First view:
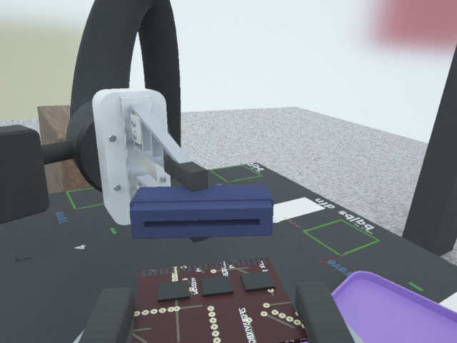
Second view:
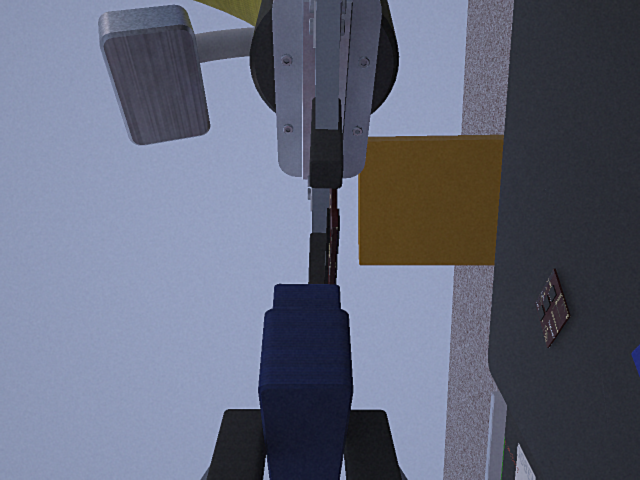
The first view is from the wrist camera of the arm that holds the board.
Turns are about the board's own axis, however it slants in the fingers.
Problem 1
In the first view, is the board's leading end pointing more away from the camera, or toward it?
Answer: away
